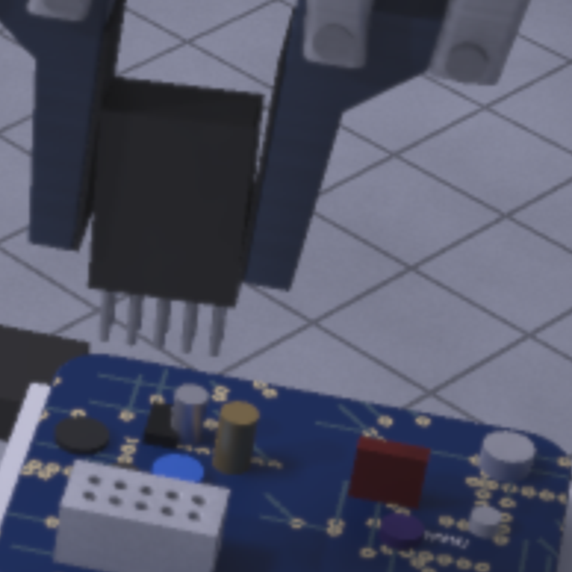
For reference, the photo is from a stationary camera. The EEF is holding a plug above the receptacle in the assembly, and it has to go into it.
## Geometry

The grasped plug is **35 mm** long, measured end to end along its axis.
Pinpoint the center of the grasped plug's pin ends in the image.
(160, 338)
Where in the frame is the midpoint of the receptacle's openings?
(145, 497)
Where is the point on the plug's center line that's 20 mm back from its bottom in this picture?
(173, 205)
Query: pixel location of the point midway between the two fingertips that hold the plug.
(166, 239)
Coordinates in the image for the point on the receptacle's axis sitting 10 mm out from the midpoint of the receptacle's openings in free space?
(153, 438)
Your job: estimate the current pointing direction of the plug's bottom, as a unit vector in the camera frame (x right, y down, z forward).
[0.04, 0.76, 0.65]
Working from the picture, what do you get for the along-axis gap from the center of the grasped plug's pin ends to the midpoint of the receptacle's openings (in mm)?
27
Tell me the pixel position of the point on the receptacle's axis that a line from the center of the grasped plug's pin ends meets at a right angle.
(168, 335)
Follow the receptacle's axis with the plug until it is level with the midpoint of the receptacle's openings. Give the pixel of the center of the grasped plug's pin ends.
(137, 501)
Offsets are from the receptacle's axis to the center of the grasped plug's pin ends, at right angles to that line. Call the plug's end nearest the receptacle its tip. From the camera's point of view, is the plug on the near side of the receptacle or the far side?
The near side.
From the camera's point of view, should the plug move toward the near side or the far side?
Toward the far side.
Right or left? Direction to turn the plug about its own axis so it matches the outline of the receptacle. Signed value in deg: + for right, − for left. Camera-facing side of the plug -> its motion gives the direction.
-1
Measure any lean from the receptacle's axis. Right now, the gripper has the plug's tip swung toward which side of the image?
Right
